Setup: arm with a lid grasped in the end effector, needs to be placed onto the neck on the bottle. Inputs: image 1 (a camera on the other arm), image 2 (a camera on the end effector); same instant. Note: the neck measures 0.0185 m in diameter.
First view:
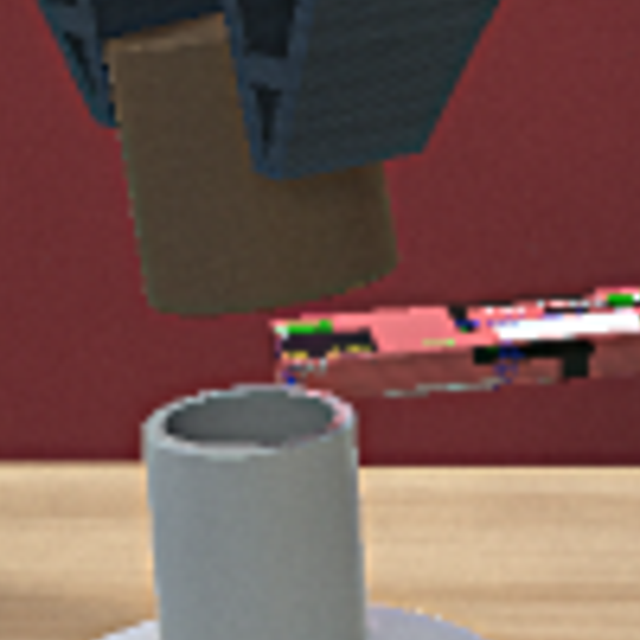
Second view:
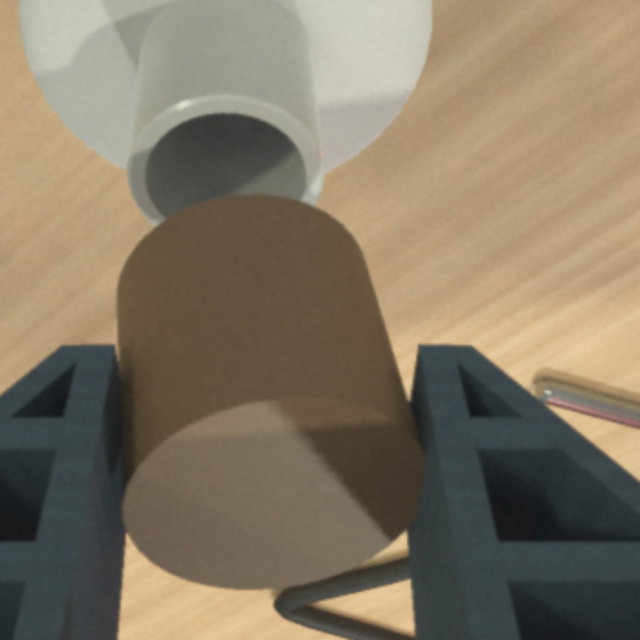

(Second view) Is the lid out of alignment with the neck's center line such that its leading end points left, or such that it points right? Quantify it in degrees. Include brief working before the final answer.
Leading end at (243, 294)
20 mm back along its center line: (272, 470)
If it were straight, that would be at (245, 479)
The difference has a component of 27.3 px right
At about 13.2 px/mm, that's 27.3 / 13.2 = 2.1 mm
Its rear end leans asin(2.1 / 20) = 6° that way, so its leading end points left
Final answer: 6 degrees left
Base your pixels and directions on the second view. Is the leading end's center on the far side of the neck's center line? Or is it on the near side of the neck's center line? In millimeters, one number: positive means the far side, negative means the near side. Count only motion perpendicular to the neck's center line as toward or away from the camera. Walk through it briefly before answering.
The second view: leading end at (243, 294), neck at (225, 179)
The first view: leading end at (273, 282), neck at (248, 417)
Let g be the gap along the axis, d the offset away from the second view's camera, and s the offset to the right in the second view
s ≈ 1.6 mm
In the second view it looks 10.2 mm out along the axis: 0.62 g + 0.78 d - 0.01 s = 10.2
In the first view it looks 11.3 mm out along the axis: 0.95 g + 0.15 d + 0.26 s = 11.3
Solving: g = 10.7 mm, d = 4.6 mm
Final answer: 4.6
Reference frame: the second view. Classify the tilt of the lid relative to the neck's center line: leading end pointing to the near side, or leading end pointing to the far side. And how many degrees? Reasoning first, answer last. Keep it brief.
If it were straight, the lid would be seen about 45° from end-on
It's seen about 42° from end-on
Its rear end leans 45 - 42 = 3° to the near side, so its leading end points to the far side
Final answer: 3 degrees to the far side
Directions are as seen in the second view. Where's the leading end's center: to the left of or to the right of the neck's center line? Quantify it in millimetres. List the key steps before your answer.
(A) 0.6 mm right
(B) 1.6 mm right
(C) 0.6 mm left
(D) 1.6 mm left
Leading end at (243, 294), neck at (225, 179)
Gap along the axis ≈ 10.7 mm
Pushed straight on, it lands at (242, 216)
Its miss has a component of 16.6 px right
Scale that way ≈ 10.5 px/mm
Offset = 16.6 / 10.5 = 1.6 mm
Final answer: B
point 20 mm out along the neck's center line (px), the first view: (232, 191)
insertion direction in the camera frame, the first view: [0.07, 1.00, 0.05]
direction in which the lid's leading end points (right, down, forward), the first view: [0.16, 0.99, -0.01]
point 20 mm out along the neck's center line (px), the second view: (224, 335)
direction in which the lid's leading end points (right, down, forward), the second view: [-0.13, -0.67, 0.73]
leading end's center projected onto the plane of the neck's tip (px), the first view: (282, 402)
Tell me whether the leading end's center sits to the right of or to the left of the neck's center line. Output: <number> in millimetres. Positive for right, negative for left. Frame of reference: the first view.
3.0
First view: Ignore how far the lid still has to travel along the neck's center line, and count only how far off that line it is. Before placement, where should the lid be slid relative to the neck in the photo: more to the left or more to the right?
It should be slid more to the left.
